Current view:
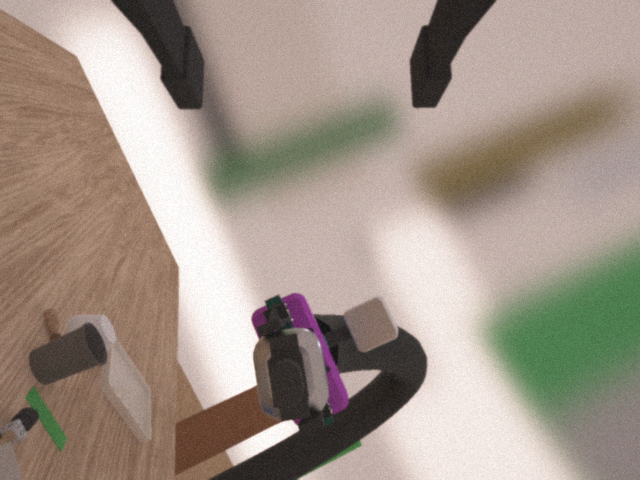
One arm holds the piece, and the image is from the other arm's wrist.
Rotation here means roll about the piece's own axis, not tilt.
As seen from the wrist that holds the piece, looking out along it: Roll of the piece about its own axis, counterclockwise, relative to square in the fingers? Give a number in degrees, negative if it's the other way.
14

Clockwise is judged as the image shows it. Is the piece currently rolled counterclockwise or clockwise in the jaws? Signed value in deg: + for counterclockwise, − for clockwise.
-14

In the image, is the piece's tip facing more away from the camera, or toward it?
Toward

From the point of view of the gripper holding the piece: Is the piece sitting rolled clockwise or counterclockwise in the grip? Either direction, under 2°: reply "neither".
Counterclockwise
